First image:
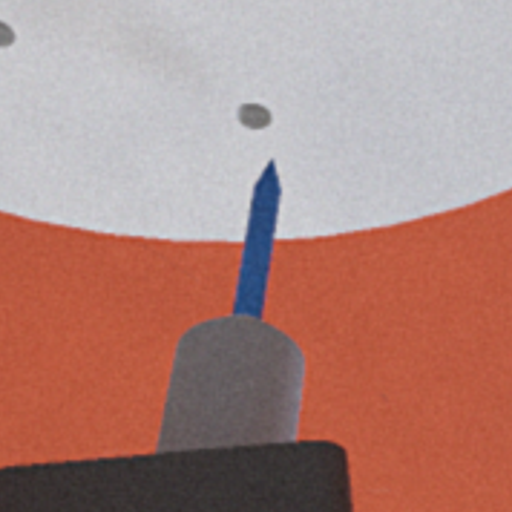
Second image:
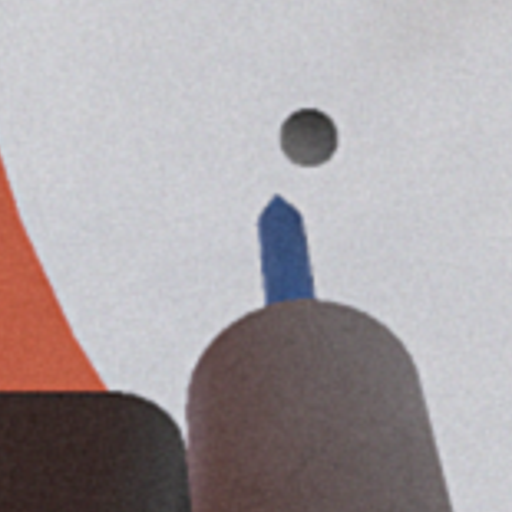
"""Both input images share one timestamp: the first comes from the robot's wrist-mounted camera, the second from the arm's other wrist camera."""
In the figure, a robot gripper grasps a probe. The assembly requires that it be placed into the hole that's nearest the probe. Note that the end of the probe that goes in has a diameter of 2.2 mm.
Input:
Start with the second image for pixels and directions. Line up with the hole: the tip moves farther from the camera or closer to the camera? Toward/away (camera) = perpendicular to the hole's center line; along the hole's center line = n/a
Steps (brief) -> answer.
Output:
The second image: tip at (276, 196), hole at (308, 138)
The first image: tip at (272, 160), hole at (253, 116)
Let g be the gap along the axis, d the offset away from the second image's camera, and s the offset to the right in the second image
s ≈ -1.2 mm
In the second image it looks 2.9 mm out along the axis: 0.3 g + 0.95 d + 0.02 s = 2.9
In the first image it looks 3.1 mm out along the axis: 0.74 g - 0.09 d - 0.67 s = 3.1
Solving: g = 3.3 mm, d = 2.0 mm
So: closer
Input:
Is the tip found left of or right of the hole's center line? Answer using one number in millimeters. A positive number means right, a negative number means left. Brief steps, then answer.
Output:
Tip at (276, 196), hole at (308, 138)
Gap along the axis ≈ 3.3 mm
Pushed straight in, it lands at (279, 174)
Its miss has a component of 24.9 px left
Scale that way ≈ 20.16 px/mm
Offset = 24.9 / 20.16 = 1.2 mm
So: -1.2
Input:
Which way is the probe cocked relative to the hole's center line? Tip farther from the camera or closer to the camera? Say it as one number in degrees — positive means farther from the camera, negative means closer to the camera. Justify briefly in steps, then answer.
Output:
Tip at (276, 196)
20 mm back along its center line: (303, 398)
If it were straight, that would be at (253, 373)
The difference has a component of 20.1 px farther from the camera
At about 23.34 px/mm, that's 20.1 / 23.34 = 0.9 mm
Its rear end leans asin(0.9 / 20) = 3° that way, so its tip points closer to the camera
So: -3
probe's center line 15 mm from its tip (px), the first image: (249, 300)
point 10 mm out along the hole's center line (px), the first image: (232, 212)
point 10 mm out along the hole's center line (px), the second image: (302, 208)
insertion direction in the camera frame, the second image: [0.00, -0.57, 0.82]
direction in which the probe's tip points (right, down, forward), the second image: [-0.10, -0.61, 0.78]
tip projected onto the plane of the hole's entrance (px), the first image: (278, 130)
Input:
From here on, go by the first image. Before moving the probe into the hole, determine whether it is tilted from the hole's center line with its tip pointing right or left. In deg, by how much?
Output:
2° left
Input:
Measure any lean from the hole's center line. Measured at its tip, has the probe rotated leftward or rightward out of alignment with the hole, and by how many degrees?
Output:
Leftward, 2°
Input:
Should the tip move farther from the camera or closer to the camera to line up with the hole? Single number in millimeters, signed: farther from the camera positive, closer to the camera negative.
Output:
-1.0
